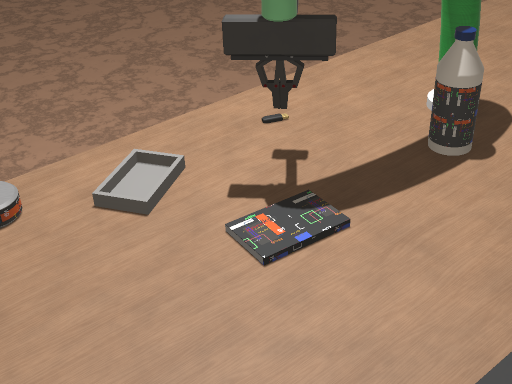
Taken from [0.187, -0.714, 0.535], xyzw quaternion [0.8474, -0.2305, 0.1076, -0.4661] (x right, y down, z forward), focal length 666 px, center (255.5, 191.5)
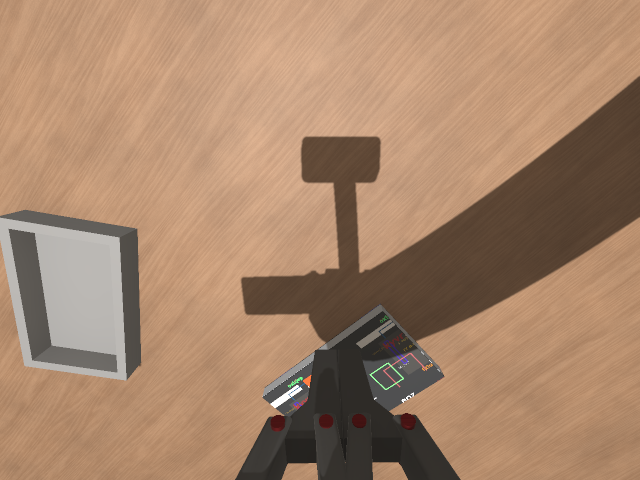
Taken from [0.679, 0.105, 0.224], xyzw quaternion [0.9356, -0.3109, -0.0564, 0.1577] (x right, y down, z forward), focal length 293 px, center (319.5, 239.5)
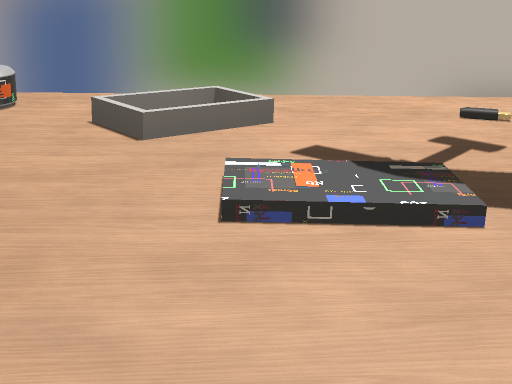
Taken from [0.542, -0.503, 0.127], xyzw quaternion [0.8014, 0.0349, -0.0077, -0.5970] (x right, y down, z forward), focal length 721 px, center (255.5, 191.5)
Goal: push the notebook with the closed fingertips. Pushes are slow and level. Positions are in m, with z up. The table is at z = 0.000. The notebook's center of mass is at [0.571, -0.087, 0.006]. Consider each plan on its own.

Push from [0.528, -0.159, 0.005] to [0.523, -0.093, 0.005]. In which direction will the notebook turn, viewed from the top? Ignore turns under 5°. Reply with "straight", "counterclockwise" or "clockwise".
clockwise

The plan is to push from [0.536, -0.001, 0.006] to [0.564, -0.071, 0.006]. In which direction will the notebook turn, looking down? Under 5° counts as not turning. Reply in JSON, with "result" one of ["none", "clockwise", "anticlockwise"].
{"result": "none"}

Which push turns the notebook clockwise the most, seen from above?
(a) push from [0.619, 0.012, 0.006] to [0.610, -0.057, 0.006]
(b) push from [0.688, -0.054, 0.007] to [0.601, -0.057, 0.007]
(a)

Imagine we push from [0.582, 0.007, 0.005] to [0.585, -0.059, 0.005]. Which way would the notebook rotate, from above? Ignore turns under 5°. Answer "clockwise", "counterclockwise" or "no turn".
clockwise

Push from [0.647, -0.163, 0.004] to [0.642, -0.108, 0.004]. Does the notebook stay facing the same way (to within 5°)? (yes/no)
no

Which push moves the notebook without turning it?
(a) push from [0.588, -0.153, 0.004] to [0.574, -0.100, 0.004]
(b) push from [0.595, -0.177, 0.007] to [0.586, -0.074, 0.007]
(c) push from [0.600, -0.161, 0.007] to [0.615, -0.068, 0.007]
(a)

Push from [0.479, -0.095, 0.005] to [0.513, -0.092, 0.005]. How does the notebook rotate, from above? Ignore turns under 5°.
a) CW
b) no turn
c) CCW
b

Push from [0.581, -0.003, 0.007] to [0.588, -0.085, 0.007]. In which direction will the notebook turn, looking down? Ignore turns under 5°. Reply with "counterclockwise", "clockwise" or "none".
clockwise

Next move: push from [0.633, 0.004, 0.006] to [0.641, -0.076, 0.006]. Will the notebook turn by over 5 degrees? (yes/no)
yes
